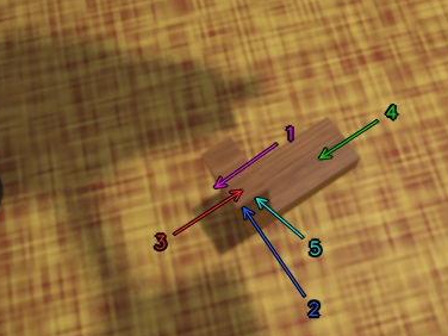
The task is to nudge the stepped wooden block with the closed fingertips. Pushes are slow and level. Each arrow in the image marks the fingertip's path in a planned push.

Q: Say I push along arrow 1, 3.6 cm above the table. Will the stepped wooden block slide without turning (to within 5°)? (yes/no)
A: no
